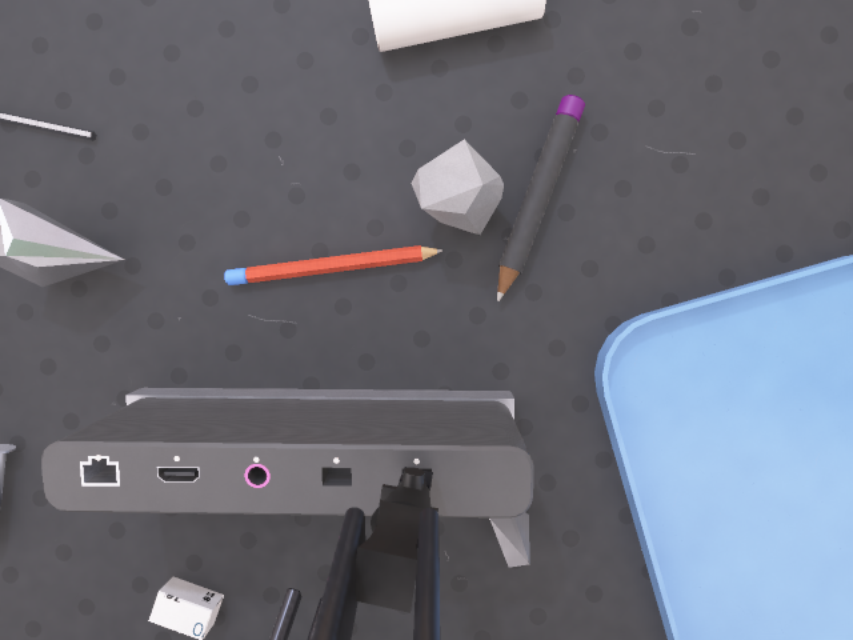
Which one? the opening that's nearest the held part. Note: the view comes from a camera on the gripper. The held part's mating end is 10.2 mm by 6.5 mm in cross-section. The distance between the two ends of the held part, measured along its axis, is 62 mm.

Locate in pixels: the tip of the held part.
(417, 477)

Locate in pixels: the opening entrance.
(416, 477)

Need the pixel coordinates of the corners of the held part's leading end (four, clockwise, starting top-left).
(405, 466), (432, 471), (429, 488), (403, 483)

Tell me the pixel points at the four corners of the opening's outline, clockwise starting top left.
(401, 468), (431, 468), (431, 487), (402, 486)

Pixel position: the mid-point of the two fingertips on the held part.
(392, 535)

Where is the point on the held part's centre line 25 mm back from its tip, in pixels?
(407, 509)

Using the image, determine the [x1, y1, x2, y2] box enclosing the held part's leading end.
[403, 466, 432, 488]

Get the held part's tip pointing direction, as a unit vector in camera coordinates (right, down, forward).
[0.11, -0.07, 0.99]

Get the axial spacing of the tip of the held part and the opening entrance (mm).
3.2

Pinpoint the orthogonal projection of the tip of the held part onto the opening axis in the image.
(416, 481)

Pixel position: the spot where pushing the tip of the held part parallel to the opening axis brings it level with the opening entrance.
(418, 473)

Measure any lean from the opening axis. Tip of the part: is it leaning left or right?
Right.

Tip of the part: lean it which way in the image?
Left

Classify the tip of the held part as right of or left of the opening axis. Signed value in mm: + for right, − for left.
0.3

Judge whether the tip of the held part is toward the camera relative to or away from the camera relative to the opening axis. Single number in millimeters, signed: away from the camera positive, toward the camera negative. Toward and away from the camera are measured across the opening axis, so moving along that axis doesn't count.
-1.6

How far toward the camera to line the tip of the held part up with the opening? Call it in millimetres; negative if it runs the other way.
-1.6

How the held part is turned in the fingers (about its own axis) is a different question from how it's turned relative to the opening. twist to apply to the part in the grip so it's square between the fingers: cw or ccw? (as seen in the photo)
ccw

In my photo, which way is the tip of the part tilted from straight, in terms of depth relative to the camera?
Away from the camera

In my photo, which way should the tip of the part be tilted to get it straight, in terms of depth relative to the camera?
Toward the camera

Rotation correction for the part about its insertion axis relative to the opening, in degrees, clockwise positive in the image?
-8

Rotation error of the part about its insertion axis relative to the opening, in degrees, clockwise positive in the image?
+8
